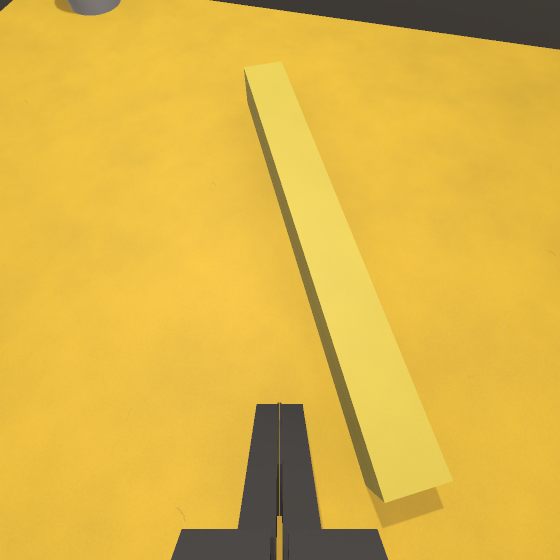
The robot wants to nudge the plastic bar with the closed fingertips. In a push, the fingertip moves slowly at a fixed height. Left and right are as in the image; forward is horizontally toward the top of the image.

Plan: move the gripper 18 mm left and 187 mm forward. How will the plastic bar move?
It slides along with almost no turn.

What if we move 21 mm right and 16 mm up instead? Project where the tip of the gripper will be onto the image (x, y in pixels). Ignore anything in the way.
[335, 423]

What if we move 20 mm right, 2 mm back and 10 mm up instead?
[330, 429]

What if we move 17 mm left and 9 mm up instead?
[237, 422]

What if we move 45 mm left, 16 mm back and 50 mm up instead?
[93, 504]
